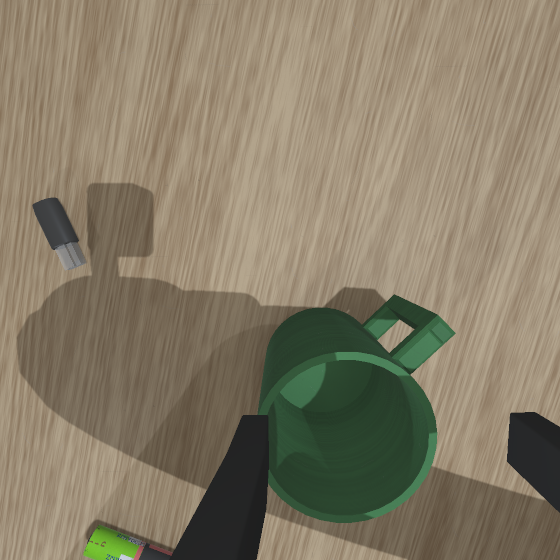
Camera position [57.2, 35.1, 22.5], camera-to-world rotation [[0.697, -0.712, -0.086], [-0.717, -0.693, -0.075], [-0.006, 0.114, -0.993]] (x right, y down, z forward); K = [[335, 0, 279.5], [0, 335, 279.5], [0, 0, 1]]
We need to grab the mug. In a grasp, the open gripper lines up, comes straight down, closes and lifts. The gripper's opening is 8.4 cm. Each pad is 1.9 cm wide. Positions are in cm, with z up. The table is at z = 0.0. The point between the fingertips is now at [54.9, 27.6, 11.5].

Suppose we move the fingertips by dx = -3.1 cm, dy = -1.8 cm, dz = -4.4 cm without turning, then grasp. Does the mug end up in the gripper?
Yes

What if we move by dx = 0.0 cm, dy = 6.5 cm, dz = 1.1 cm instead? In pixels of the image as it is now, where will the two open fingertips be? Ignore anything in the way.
[114, 321] and [390, 318]

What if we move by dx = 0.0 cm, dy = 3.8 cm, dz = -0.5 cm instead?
[193, 363] and [429, 360]

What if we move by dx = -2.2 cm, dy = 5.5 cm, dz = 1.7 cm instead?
[81, 402] and [366, 399]

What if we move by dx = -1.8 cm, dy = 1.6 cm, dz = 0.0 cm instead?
[201, 444] and [440, 442]

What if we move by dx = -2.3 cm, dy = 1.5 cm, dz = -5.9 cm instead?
[222, 386] and [381, 384]

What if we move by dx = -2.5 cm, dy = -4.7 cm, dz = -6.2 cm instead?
[302, 459] and [455, 457]

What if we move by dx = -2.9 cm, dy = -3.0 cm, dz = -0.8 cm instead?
[273, 528] and [488, 527]
